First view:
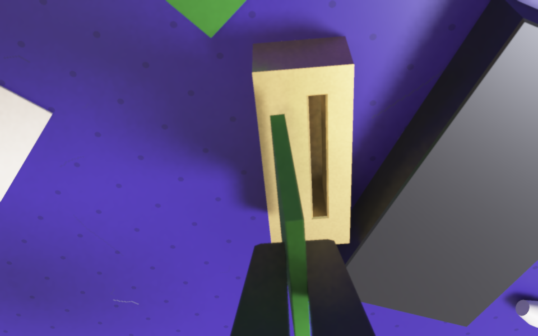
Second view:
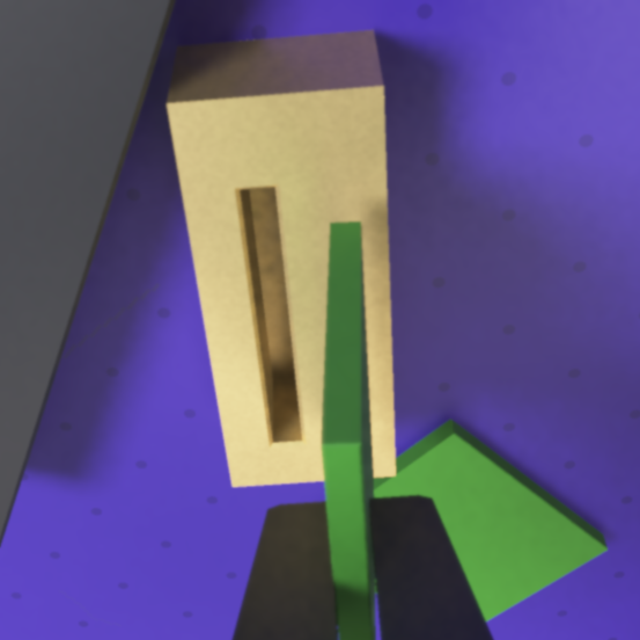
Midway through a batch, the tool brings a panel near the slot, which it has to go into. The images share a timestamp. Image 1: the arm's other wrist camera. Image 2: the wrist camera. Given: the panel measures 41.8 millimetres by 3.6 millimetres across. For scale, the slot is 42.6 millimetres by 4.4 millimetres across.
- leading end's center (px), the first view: [282, 180]
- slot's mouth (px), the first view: [318, 162]
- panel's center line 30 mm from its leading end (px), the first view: [295, 267]
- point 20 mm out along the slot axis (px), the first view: [326, 212]
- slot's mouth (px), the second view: [273, 329]
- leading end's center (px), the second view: [354, 360]
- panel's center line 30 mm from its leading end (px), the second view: [352, 542]
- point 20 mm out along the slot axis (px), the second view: [273, 433]
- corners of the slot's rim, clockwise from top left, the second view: [239, 191], [275, 188], [302, 443], [272, 445]
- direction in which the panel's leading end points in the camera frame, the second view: [0.05, -0.63, 0.77]
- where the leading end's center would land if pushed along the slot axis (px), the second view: [351, 326]
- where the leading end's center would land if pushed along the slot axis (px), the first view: [281, 163]
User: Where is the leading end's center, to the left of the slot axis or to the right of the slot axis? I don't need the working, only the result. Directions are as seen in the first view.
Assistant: left
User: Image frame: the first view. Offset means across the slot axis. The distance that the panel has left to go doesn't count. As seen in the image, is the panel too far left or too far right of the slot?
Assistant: Too far left
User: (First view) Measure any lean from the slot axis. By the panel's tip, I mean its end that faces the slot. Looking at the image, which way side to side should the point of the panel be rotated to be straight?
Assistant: Right
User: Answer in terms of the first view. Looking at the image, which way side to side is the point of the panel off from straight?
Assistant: Left
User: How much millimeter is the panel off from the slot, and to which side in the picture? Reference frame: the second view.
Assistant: 10 mm to the right
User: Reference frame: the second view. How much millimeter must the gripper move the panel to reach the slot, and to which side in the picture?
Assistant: 10 mm to the left
